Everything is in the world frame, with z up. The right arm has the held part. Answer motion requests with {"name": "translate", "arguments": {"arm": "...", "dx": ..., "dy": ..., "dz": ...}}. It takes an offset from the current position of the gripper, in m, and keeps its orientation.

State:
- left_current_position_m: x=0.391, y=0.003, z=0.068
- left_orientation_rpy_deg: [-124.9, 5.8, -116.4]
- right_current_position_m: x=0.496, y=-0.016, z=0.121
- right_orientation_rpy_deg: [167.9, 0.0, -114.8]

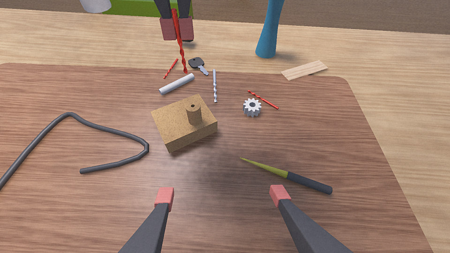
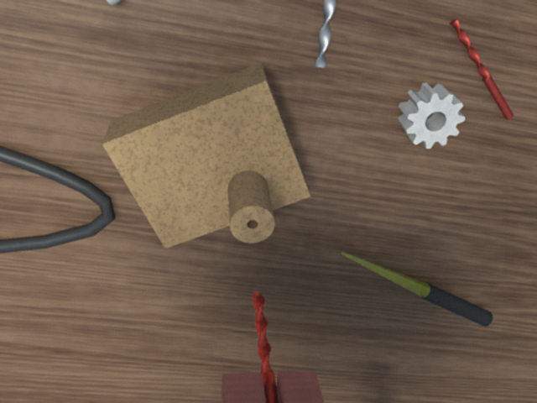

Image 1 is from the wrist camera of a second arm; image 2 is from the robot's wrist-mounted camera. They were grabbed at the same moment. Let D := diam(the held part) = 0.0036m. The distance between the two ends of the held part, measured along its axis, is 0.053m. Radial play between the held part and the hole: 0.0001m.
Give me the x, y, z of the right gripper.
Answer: x=0.496, y=-0.016, z=0.121
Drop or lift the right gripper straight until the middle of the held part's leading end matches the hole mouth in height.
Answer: {"name": "translate", "arguments": {"arm": "right", "dx": 0.000, "dy": 0.000, "dz": -0.041}}
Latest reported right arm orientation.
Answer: [167.9, 0.0, -114.8]
